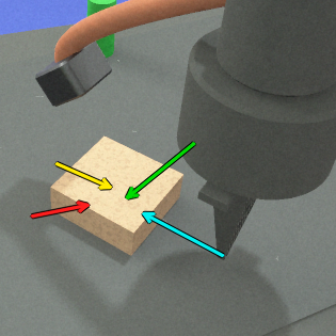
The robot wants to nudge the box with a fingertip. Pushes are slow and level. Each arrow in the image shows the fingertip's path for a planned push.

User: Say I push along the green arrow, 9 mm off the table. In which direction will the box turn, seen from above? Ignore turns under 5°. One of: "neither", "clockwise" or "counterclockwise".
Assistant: clockwise
